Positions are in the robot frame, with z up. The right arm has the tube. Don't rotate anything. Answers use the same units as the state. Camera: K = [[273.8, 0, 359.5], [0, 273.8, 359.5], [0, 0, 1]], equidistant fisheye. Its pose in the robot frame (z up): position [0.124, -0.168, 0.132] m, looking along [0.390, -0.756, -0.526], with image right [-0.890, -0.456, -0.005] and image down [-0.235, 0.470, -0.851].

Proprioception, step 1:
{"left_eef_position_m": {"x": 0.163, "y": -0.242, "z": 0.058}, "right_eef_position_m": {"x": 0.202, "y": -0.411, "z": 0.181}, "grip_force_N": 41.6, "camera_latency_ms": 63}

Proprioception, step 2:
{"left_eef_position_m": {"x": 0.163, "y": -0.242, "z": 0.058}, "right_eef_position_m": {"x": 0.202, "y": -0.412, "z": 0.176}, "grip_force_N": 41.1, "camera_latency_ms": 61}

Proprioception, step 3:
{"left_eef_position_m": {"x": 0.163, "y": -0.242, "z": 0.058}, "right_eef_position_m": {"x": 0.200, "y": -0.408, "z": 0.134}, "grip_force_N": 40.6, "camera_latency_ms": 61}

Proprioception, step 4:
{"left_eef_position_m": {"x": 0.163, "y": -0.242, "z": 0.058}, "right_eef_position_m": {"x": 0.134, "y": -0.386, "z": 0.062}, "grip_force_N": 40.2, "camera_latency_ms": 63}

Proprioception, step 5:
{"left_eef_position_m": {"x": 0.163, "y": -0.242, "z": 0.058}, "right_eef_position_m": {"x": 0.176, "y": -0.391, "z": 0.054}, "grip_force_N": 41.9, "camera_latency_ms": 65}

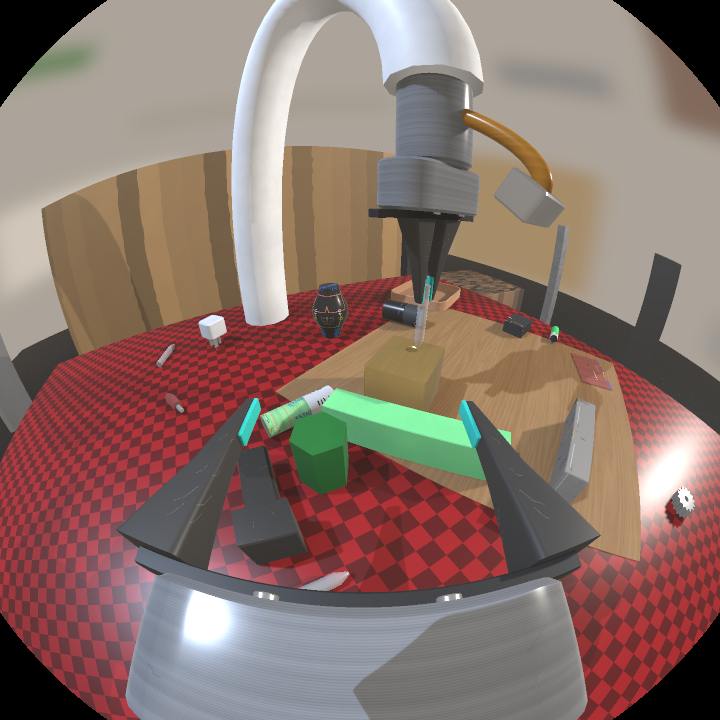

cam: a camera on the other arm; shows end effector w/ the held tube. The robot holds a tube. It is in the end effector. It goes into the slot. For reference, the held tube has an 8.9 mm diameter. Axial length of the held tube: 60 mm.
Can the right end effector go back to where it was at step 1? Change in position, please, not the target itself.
{"x": 0.026, "y": -0.020, "z": 0.127}
